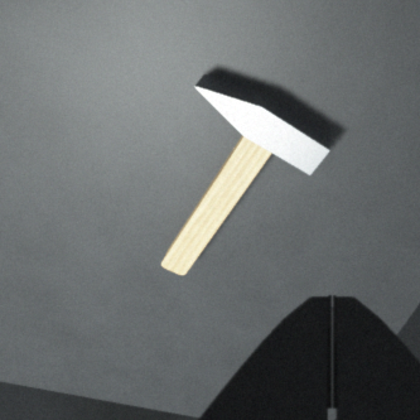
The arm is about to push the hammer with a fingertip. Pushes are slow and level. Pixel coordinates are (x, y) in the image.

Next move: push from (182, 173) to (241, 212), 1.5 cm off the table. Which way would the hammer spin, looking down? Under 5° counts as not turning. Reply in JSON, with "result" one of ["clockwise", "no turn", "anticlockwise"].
{"result": "anticlockwise"}
